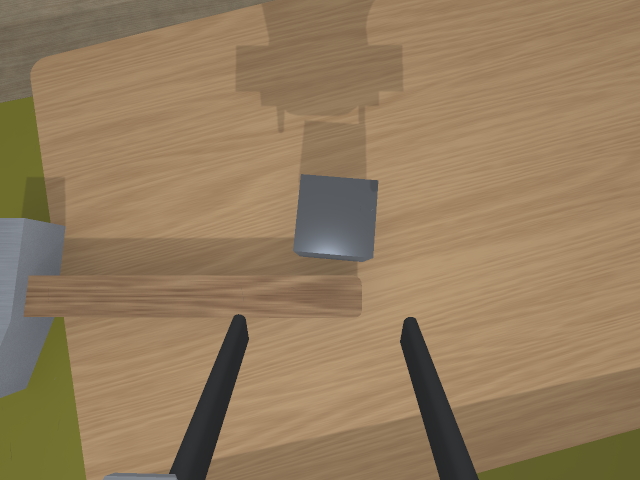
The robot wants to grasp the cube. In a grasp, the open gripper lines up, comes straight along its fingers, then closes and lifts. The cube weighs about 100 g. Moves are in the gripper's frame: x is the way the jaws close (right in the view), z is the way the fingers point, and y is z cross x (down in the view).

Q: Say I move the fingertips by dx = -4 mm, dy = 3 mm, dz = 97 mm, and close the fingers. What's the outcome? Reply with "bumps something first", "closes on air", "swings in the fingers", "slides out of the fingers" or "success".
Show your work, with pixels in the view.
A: Open fingertips: [277, 225] and [361, 226]
Their height above the table: 30 mm
Way in: a finger hits the cube at [369, 254].
Answer: bumps something first

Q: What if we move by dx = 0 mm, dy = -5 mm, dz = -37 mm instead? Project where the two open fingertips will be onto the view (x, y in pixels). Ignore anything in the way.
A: [209, 420] and [438, 425]

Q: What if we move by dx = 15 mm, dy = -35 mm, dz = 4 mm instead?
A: [283, 239] and [458, 241]
